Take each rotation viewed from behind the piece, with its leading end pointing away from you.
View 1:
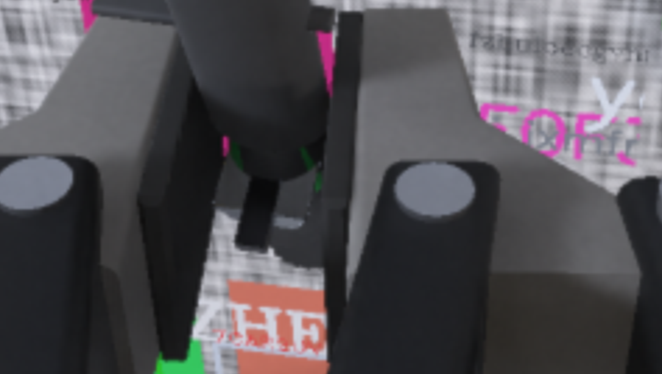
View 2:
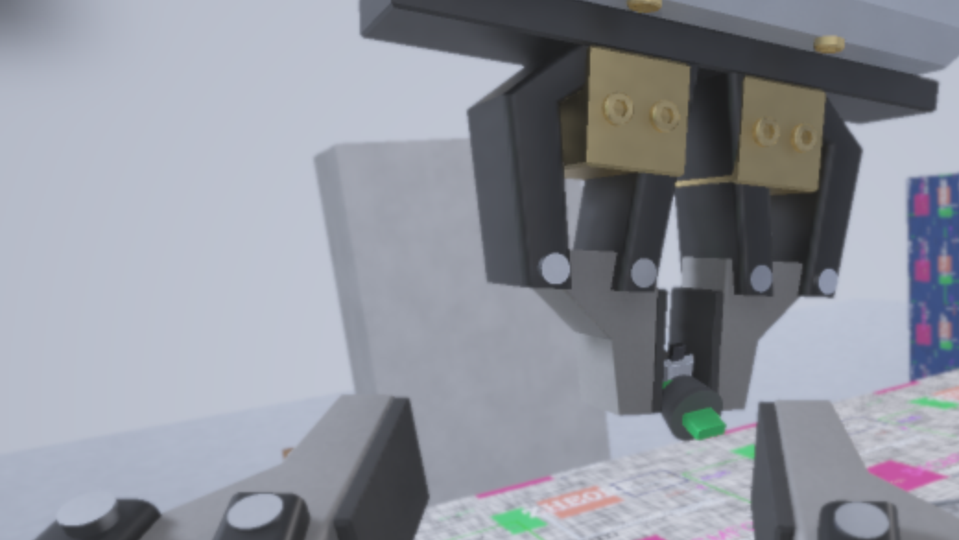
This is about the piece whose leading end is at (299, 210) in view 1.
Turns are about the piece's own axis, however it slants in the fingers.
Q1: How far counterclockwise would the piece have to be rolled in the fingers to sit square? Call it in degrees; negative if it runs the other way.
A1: +10
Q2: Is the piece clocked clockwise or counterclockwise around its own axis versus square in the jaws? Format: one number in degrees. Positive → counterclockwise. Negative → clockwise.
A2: -10
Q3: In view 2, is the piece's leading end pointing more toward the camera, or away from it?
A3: toward
